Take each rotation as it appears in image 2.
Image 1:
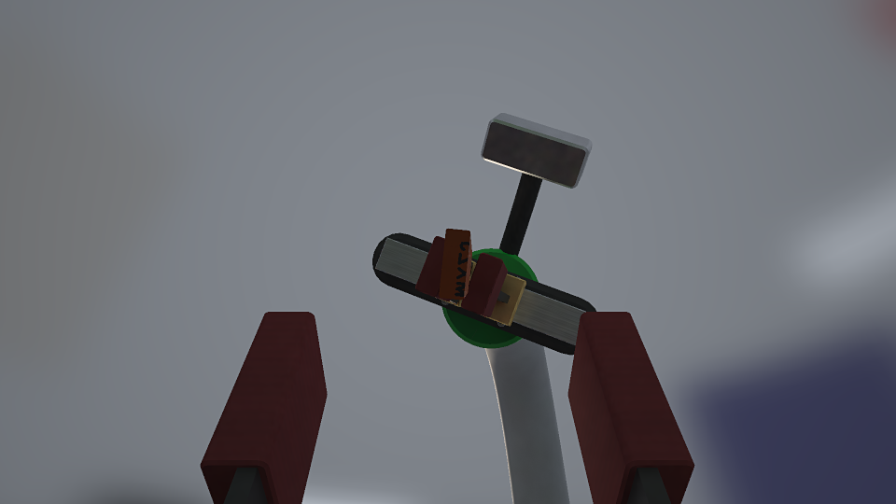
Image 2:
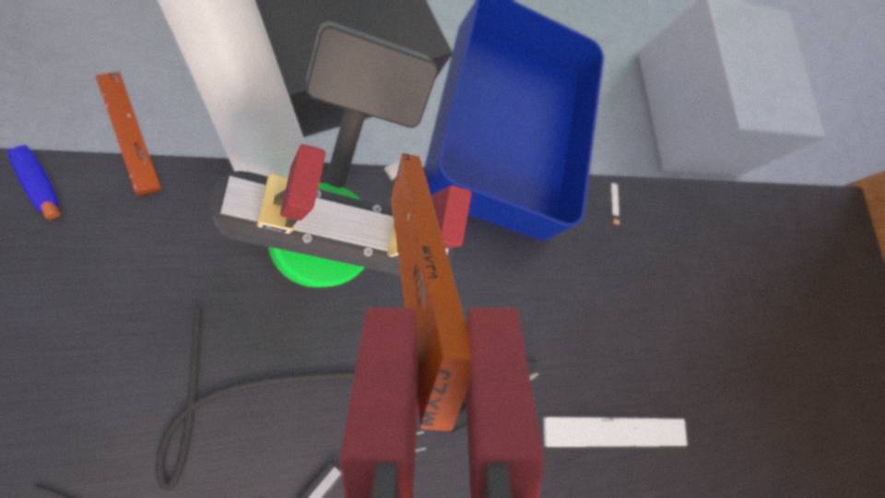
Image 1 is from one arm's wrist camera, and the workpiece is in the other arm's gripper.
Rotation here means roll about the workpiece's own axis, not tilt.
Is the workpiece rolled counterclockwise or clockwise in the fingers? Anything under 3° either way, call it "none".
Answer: Clockwise
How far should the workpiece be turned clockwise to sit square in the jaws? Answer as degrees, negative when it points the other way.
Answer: -14.7
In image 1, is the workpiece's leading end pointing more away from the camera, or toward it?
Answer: Toward
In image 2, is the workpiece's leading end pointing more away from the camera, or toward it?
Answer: Away
